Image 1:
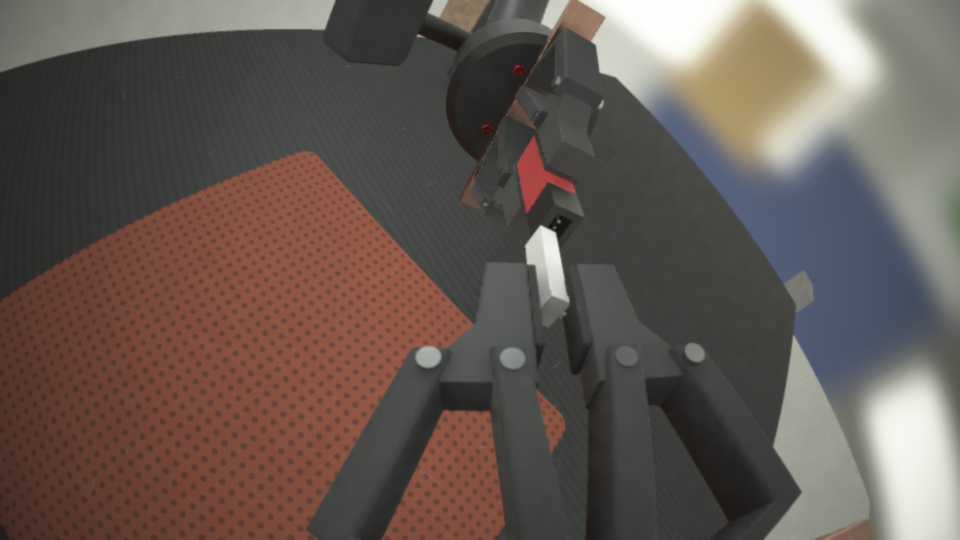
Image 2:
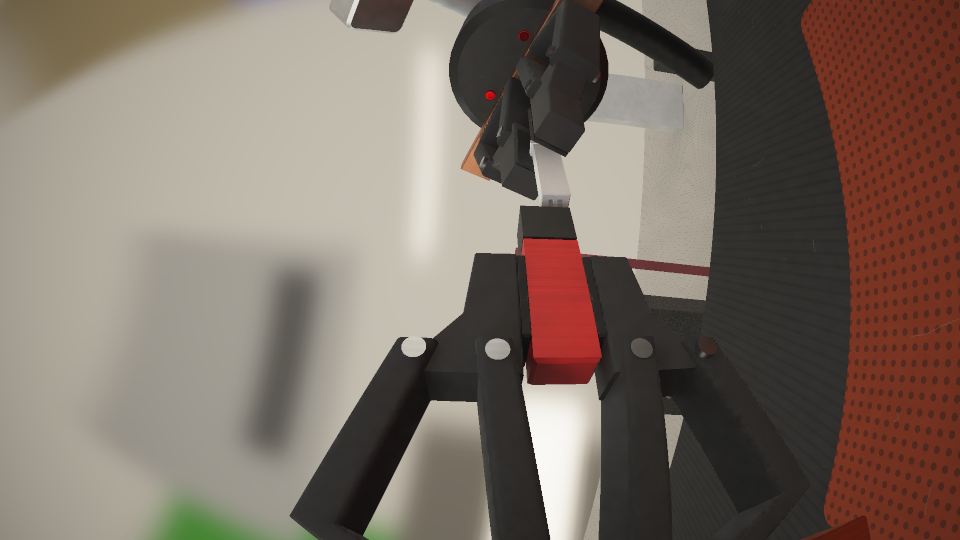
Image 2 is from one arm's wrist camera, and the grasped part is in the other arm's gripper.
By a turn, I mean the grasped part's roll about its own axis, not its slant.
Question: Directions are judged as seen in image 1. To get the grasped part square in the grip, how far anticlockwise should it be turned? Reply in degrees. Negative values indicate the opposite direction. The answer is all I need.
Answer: 26

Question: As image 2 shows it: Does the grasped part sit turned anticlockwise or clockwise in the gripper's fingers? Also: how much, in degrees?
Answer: Anticlockwise, 26 degrees
